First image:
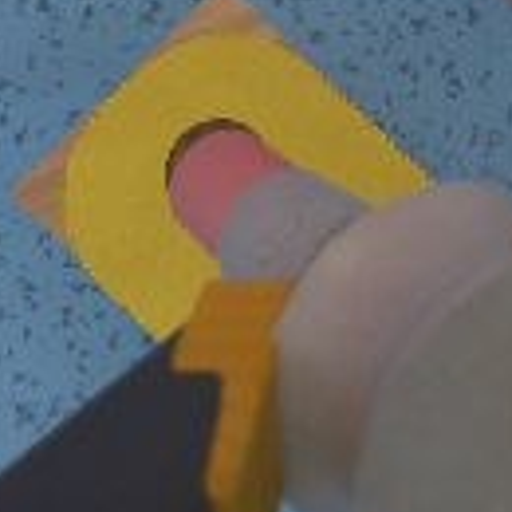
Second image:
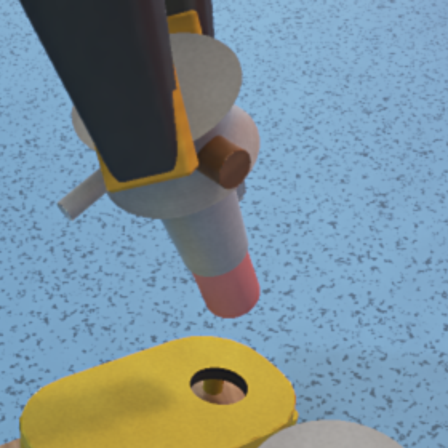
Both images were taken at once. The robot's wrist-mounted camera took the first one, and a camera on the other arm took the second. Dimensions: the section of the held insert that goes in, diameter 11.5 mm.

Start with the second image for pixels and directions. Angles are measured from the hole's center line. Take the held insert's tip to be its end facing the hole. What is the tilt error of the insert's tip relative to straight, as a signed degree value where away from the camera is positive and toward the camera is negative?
+22°
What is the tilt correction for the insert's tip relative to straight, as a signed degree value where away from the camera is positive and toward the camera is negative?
-22°
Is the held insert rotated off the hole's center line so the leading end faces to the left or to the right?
right
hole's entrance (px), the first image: (218, 170)
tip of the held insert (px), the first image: (220, 181)
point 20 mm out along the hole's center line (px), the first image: (219, 179)
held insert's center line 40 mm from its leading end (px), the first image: (430, 362)
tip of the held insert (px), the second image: (233, 296)
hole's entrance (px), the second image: (219, 385)
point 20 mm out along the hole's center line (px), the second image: (230, 310)
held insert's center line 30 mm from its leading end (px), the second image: (193, 193)
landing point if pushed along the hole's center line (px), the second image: (219, 385)
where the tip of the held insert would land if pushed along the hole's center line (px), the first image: (218, 170)
